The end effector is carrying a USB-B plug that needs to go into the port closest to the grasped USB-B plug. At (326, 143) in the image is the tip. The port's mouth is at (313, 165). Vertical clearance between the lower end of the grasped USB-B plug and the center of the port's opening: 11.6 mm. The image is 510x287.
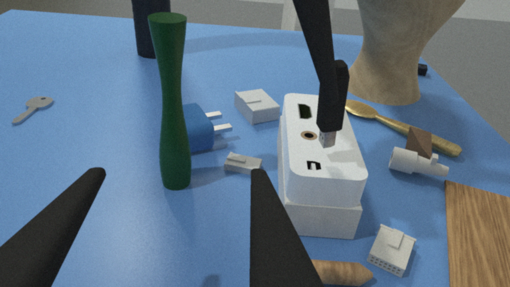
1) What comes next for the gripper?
Tilt the USB-B plug's tail end 5° right and 6° away from the camera, pivoting on its tip. Roll it 13° clockwise, as seen from its tail end. Shift the USB-B plug 4.5 mm left and 7.6 mm toward the camera. Then push it straight in.
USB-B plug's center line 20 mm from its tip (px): (330, 114)
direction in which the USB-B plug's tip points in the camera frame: [0.02, 0.78, 0.62]
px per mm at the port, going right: 1.8
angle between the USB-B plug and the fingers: 17°
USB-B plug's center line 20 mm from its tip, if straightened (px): (333, 113)
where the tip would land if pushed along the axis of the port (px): (323, 159)
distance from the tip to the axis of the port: 8.8 mm
